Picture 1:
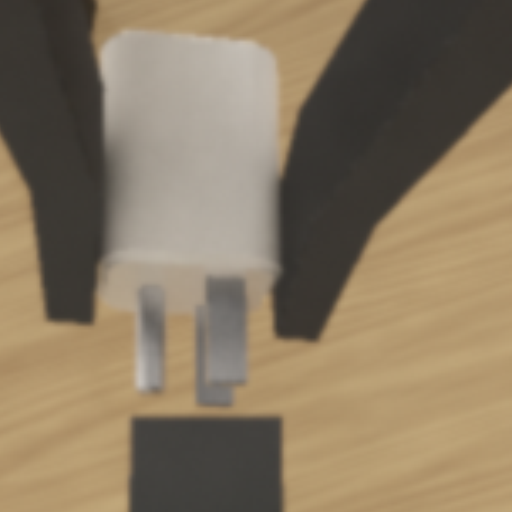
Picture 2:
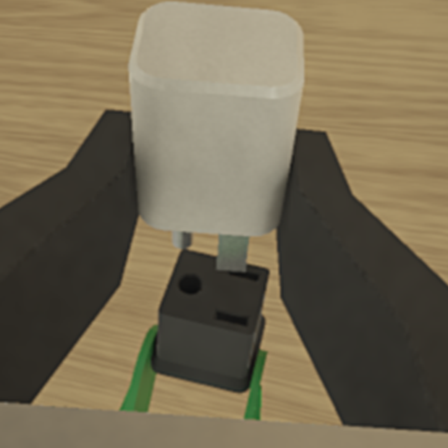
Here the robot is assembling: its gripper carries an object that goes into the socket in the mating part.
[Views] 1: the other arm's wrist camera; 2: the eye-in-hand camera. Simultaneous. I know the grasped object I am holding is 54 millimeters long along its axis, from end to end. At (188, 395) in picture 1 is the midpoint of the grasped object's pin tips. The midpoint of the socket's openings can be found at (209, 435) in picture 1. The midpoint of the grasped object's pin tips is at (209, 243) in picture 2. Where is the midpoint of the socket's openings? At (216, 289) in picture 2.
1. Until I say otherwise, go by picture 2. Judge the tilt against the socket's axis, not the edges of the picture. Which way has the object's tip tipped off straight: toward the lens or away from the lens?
Away from the lens, by 3°.

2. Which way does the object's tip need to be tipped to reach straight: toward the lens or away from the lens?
Toward the lens, by 3°.

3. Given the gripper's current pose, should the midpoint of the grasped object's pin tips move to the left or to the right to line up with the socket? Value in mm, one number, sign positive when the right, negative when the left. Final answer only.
3

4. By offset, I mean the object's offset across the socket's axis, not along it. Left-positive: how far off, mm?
3 mm

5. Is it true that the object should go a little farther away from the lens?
No

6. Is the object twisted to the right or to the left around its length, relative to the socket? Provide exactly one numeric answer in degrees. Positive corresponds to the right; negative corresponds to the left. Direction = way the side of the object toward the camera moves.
11

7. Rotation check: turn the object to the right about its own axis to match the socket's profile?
no
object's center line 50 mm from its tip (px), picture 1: (185, 99)
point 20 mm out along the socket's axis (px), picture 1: (210, 309)
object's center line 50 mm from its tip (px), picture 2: (218, 63)
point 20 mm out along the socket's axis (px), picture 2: (223, 230)
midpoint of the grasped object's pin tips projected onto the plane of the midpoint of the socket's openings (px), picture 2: (206, 267)
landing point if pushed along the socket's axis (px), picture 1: (187, 446)
